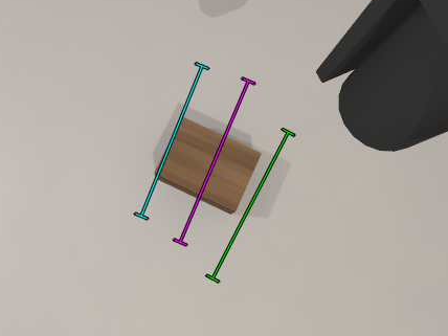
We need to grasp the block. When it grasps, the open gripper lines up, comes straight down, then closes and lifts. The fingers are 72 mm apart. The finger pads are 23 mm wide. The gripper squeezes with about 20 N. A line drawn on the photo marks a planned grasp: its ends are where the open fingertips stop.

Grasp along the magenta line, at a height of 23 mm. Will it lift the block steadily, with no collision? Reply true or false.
false
